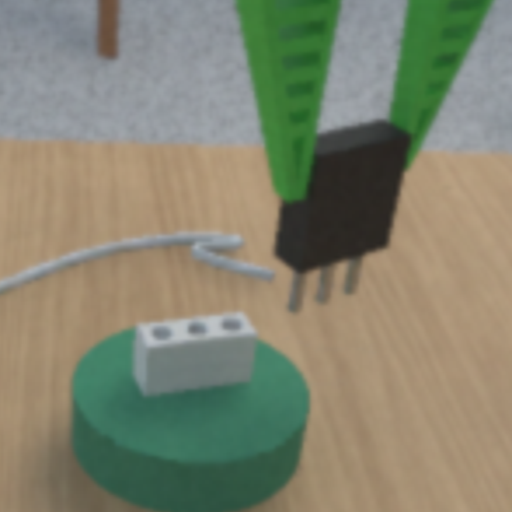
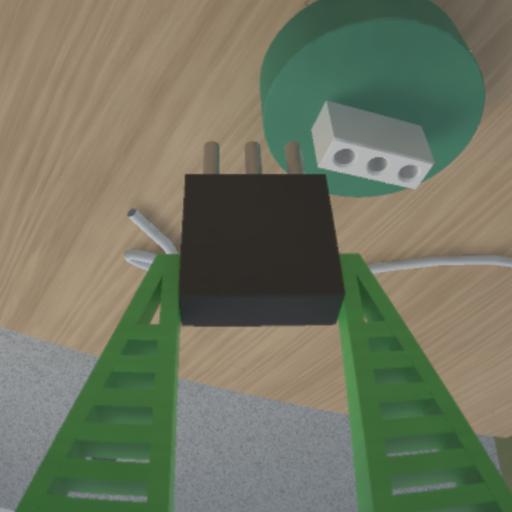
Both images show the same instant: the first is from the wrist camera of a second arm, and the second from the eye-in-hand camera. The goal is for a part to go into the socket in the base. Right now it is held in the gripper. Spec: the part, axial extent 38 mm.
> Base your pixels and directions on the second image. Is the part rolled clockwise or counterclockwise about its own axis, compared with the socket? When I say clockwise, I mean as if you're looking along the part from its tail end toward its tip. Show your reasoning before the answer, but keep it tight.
Across its tip, its midline runs from (204,146) to (300,147)
Matched to the socket, that would run from (206,136) to (297,157)
So it's rolled about 16° counterclockwise
Answer: Counterclockwise
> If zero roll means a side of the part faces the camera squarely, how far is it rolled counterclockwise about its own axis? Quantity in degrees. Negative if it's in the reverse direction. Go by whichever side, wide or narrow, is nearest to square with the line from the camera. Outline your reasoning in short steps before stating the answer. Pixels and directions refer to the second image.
Across its tip, its midline runs from (204,146) to (300,147)
Square to the camera, that would run from (204,149) to (300,144)
So it's rolled about 5° clockwise
Answer: -5
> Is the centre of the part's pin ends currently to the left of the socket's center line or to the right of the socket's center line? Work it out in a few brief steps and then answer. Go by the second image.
Tip at (252,147), socket at (378,166)
Gap along the axis ≈ 3.6 mm
Pushed straight in, it lands at (251,134)
Its miss has a component of 119.2 px left
Scale that way ≈ 4.8 px/mm
Offset = 119.2 / 4.8 = 24.8 mm
Answer: Left
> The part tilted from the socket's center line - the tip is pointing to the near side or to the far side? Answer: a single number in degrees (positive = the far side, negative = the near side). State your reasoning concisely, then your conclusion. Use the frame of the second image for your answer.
If it were straight, the part would be seen about 42° from end-on
It's seen about 42° from end-on
Its tail end leans 42 - 42 = 0°
Answer: 0
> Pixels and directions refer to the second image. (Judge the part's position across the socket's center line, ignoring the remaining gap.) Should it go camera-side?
No.
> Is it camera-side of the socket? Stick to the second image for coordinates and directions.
Yes.
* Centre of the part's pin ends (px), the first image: (322,300)
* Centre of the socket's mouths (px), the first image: (196,328)
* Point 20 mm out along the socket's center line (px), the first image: (204,245)
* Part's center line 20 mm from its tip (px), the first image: (337,217)
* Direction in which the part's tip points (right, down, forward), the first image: [-0.06, 0.79, 0.61]
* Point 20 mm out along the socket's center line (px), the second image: (396,237)
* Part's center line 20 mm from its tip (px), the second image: (256,224)
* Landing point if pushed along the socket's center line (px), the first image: (319,314)
